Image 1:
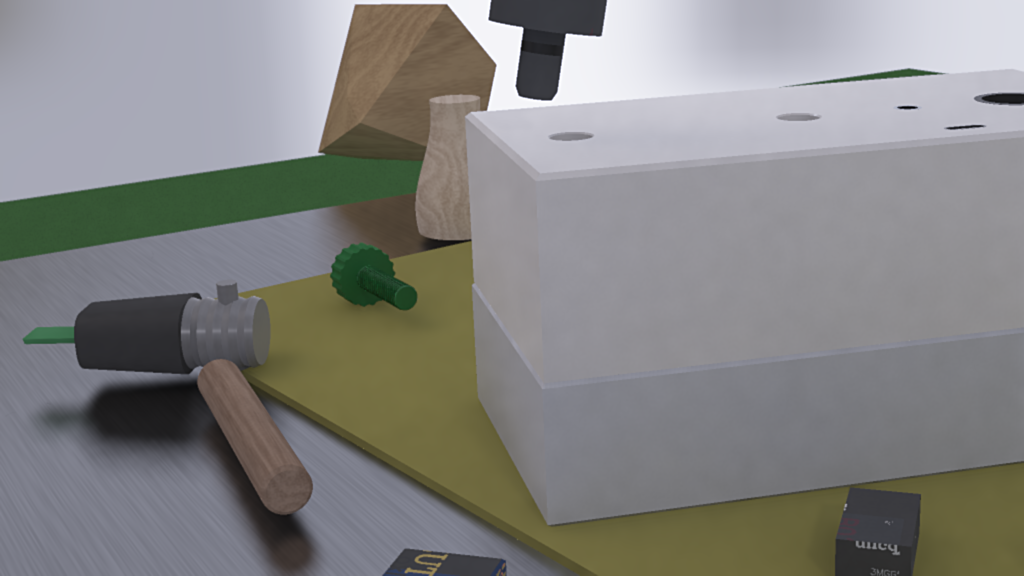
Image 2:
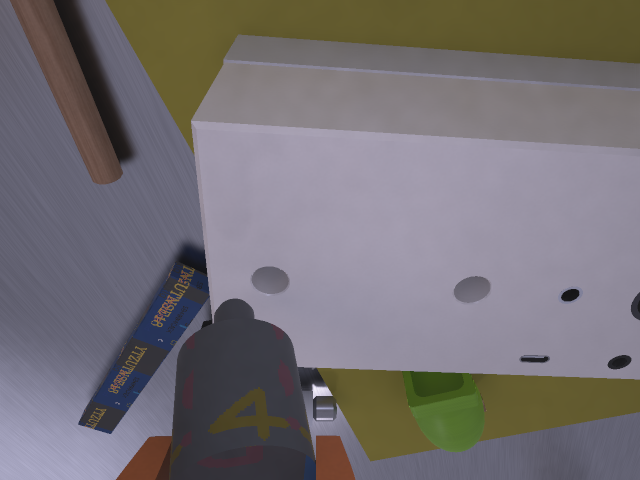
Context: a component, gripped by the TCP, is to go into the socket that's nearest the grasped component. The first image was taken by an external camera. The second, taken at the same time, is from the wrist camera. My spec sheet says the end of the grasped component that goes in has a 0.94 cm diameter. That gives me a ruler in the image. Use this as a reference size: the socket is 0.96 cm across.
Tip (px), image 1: [535, 98]
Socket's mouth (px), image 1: [571, 136]
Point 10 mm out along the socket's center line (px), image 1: [569, 91]
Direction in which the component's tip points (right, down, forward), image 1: [-0.14, 0.96, 0.23]
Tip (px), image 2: [233, 309]
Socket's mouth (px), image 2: [270, 281]
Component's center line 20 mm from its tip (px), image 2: [238, 377]
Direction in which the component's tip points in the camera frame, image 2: [-0.20, -0.58, 0.79]
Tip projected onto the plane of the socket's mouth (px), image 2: [239, 284]
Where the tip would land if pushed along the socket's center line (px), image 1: [536, 140]
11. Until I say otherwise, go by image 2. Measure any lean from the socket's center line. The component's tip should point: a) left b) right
b
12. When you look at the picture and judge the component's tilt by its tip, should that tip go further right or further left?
The tip should go further right.
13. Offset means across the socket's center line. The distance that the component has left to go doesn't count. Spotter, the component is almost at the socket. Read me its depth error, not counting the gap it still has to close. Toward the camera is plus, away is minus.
-2.4 mm
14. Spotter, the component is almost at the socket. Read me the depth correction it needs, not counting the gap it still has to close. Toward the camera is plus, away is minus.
+2.4 mm
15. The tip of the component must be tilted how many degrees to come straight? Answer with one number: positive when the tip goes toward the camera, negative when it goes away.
+3°
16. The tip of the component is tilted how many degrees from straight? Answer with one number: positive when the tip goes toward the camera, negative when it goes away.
-3°
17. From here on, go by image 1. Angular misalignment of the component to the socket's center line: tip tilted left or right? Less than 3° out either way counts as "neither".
Left
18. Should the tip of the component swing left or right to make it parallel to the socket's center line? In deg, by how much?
10° right
